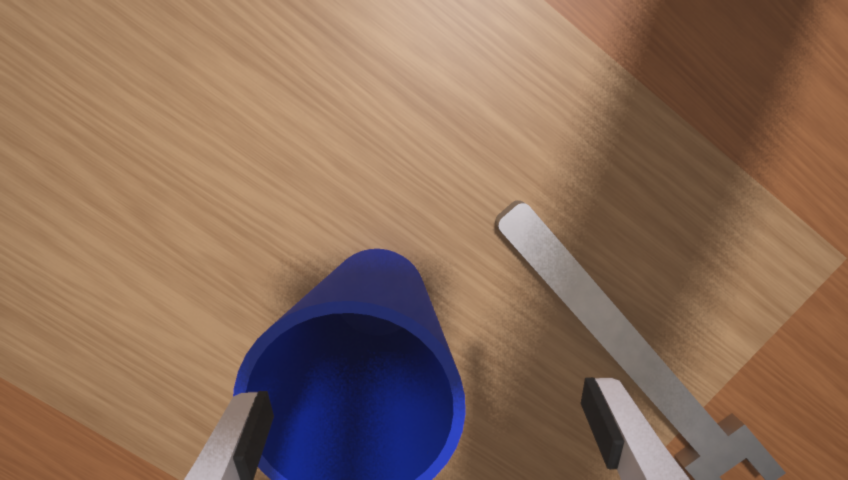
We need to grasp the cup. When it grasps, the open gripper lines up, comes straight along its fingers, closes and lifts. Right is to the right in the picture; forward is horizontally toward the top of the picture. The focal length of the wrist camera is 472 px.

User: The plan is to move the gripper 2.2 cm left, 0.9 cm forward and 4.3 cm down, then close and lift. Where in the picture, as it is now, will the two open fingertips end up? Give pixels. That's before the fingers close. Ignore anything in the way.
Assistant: (238, 295) and (462, 286)

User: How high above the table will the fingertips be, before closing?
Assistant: 8.6 cm

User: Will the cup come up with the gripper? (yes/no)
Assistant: no

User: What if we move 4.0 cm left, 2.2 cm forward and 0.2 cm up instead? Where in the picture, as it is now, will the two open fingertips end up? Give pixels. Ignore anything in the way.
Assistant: (61, 310) and (397, 297)

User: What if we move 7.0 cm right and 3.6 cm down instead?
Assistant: (544, 331) and (773, 322)

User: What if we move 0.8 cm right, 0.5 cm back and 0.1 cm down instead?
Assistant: (311, 418) and (614, 405)

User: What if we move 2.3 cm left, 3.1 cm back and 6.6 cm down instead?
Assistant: (268, 378) and (452, 371)
